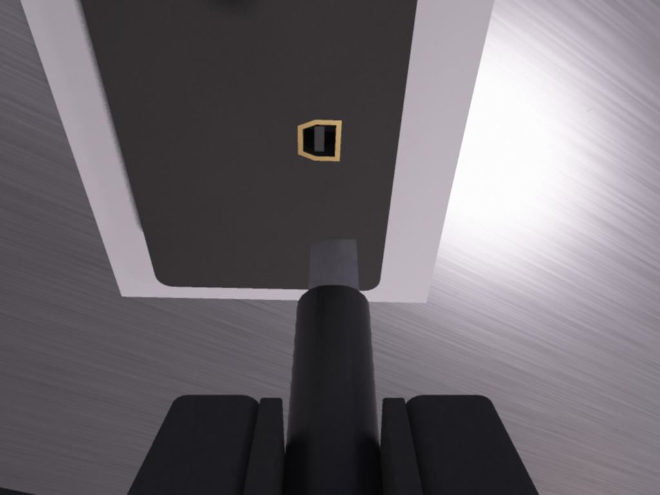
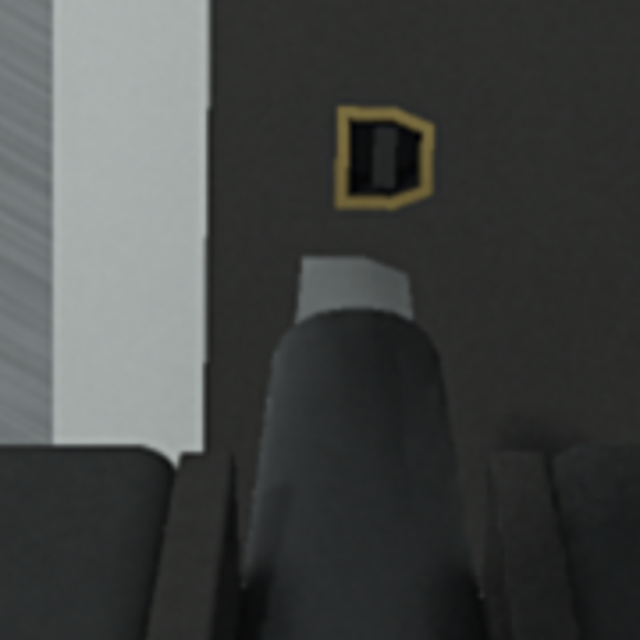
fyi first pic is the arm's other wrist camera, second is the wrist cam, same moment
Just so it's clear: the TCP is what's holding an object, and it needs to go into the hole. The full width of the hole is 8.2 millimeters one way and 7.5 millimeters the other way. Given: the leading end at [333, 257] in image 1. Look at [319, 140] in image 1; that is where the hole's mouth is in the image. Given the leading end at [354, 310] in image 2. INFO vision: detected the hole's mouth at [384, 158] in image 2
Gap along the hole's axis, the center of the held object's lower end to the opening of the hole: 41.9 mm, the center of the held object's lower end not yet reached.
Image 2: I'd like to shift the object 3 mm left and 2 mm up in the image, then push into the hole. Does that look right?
Not yet. That move goes the wrong way. Swing the object's rear end 3 degrees up in the image, pivoting on its leading end. Move the object 3 mm right and 2 mm up in the image. Then push it straight in.
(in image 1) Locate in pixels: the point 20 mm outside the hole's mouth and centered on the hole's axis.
[317, 191]
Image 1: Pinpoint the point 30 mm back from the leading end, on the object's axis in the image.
[332, 416]
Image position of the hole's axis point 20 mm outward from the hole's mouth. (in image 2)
[389, 206]
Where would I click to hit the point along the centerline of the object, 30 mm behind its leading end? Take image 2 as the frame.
[359, 546]
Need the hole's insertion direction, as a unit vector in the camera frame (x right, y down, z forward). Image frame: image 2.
[0.00, -0.14, 0.99]
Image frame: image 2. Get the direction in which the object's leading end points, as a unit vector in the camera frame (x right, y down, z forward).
[-0.01, -0.20, 0.98]
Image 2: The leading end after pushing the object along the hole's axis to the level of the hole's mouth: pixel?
[355, 177]
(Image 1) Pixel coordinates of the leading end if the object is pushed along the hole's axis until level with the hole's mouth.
[332, 132]
